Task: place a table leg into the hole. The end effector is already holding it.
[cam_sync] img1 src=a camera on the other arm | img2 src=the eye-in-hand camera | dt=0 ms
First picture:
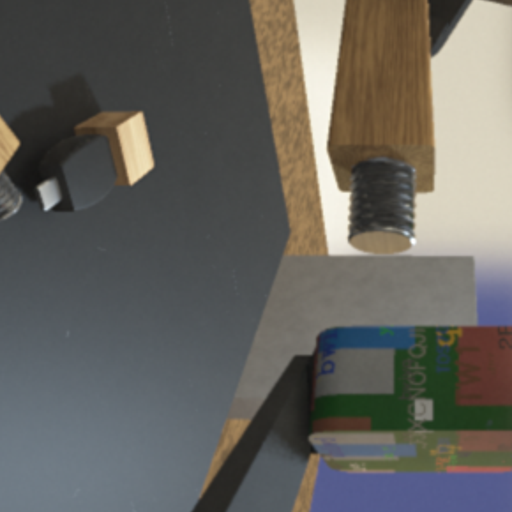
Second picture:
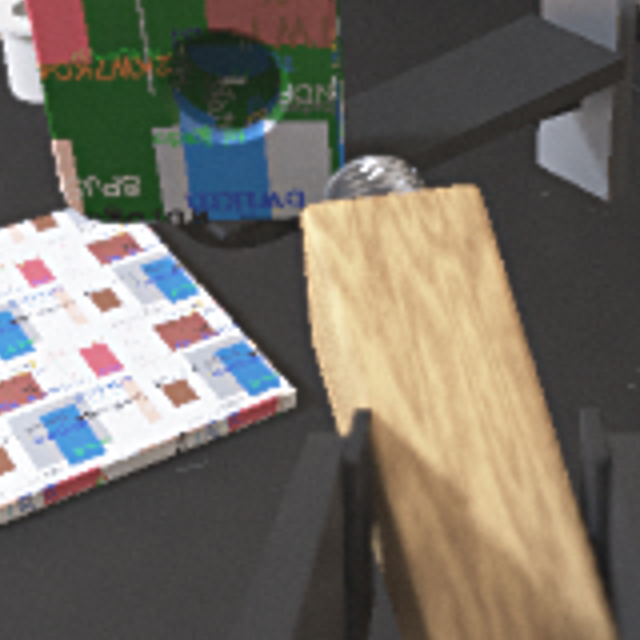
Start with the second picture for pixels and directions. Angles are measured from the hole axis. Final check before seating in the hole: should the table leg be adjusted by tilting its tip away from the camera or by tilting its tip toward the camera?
It should be adjusted by tilting its tip 2° toward the camera.
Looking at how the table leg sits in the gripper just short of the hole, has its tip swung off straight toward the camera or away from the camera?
Its tip has swung 2° away from the camera.
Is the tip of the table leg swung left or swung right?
It's swung left.
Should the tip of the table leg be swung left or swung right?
It should be swung right.
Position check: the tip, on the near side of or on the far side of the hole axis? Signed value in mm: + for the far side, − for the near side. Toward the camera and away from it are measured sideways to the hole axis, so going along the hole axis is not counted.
7
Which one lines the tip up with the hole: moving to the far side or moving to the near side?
near side
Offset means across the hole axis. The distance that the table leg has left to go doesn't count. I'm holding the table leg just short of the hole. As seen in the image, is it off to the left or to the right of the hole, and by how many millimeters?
To the right, 24 mm
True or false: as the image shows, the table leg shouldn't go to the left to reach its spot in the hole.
False
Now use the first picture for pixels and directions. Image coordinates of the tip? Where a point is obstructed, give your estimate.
(381, 243)
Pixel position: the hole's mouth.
(425, 352)
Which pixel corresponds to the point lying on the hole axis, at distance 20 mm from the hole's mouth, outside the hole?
(425, 279)
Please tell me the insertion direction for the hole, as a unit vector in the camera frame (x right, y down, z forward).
[-0.01, 0.88, -0.48]
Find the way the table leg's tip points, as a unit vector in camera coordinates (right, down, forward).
[-0.02, 0.94, -0.34]
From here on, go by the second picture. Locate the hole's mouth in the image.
(224, 86)
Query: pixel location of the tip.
(373, 198)
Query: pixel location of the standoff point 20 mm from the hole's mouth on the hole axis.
(213, 154)
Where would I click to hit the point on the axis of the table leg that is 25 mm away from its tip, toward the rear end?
(402, 295)
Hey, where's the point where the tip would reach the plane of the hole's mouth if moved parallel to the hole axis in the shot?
(372, 136)
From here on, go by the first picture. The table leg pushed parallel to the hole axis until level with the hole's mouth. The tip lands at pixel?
(379, 316)
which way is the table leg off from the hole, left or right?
left
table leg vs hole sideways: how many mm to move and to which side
11 mm, right
